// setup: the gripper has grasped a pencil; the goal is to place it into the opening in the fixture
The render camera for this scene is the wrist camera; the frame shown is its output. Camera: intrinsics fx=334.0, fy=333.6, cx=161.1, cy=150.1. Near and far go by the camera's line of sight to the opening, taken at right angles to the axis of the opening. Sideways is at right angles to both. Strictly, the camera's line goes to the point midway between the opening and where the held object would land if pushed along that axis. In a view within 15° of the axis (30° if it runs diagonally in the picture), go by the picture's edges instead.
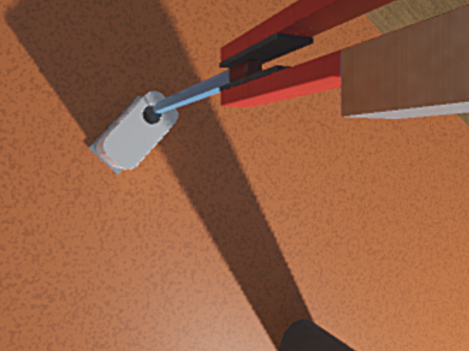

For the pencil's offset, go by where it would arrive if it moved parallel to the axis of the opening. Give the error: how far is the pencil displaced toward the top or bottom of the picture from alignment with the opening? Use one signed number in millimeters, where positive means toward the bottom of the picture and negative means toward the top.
-2.9 mm
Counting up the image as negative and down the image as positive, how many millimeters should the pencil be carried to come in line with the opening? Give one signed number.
+2.9 mm
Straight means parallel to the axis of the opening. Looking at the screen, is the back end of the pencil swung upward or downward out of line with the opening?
downward
